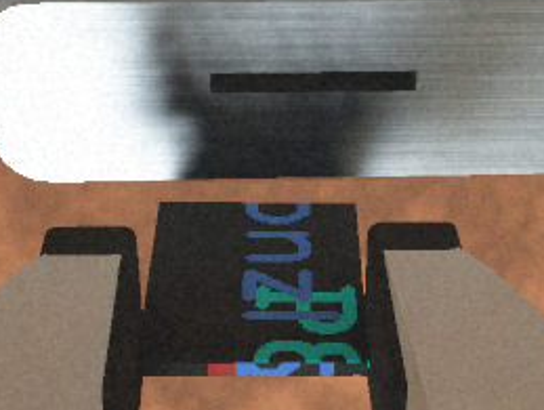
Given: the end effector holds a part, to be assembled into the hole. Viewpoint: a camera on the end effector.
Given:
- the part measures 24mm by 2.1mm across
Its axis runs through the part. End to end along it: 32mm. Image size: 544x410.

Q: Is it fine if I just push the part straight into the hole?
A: No. Tilt the part's back end 2.1° closer to the camera, pivoting on its leading end. Shift the part 7.7 mm right and 15.1 mm closer to the camera. Then guide it straight in.

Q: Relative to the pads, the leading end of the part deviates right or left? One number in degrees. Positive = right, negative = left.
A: +1.6
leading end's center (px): [257, 208]
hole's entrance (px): [313, 82]
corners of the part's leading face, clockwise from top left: [159, 201], [355, 201], [355, 216], [160, 216]
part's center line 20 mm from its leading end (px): [255, 302]
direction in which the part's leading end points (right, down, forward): [-0.03, -0.61, 0.80]
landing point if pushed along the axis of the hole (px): [257, 200]
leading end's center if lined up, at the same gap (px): [314, 89]
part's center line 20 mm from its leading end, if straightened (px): [260, 296]
